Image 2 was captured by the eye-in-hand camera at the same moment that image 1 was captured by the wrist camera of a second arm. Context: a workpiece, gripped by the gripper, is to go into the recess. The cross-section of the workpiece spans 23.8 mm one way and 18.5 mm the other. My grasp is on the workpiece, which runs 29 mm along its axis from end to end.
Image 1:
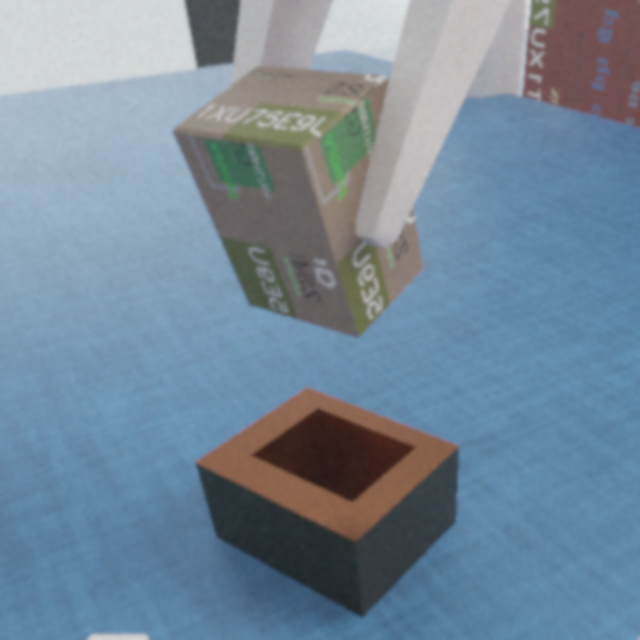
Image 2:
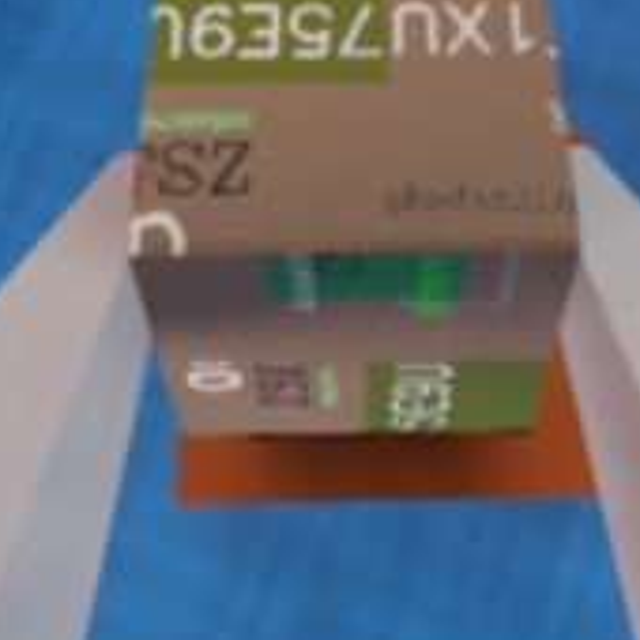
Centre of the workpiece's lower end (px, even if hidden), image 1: (335, 289)
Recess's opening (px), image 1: (333, 451)
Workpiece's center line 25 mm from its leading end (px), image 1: (287, 134)
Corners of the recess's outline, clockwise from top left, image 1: (250, 455), (317, 407), (417, 447), (352, 502)
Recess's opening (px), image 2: (386, 318)
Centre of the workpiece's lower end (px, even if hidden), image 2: (355, 300)
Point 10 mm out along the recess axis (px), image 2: (385, 304)
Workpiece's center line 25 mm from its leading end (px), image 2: (353, 129)
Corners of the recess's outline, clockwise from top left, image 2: (254, 211), (514, 205), (530, 434), (250, 440)
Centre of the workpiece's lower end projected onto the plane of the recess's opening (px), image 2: (365, 347)
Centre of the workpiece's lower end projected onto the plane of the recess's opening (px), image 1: (350, 448)
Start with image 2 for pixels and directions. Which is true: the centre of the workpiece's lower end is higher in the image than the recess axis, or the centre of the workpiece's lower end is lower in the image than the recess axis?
Lower
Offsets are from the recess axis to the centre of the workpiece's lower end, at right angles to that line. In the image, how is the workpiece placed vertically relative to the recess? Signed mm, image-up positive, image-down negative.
-2.6 mm
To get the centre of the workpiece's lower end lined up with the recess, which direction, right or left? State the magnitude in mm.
Right, 2.1 mm
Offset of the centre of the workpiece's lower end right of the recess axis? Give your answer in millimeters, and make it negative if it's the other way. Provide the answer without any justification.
-2.1
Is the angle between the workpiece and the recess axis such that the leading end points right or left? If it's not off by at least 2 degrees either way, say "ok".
ok
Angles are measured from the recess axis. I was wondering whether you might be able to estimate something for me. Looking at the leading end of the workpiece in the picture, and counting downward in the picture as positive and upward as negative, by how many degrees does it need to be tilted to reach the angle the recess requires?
-15°
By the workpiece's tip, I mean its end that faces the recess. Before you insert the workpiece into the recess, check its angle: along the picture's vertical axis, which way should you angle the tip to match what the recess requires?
Up
